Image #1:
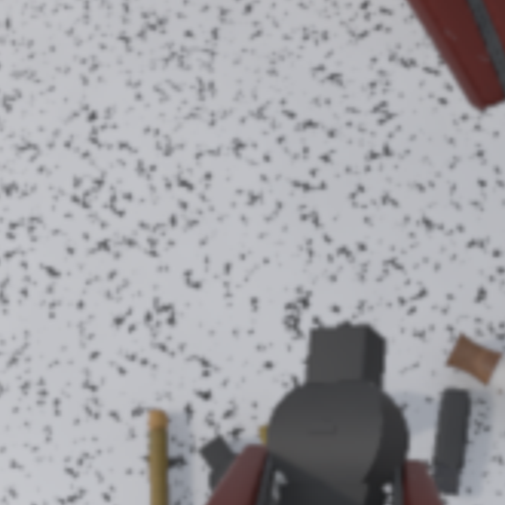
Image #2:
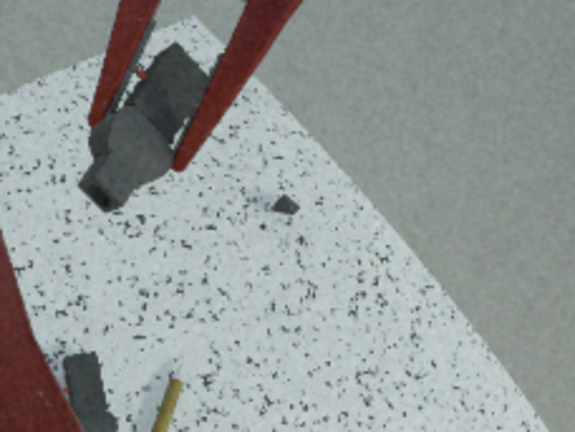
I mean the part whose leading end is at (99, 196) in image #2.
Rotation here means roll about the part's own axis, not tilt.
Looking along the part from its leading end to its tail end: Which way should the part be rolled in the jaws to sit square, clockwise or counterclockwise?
Counterclockwise

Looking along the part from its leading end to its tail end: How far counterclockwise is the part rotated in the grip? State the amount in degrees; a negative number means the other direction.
-28

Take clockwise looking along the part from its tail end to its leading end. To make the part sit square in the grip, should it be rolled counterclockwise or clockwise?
Clockwise

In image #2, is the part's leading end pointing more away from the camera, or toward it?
Toward

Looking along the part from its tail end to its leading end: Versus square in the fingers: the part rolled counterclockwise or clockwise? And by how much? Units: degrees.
Counterclockwise, 28 deg
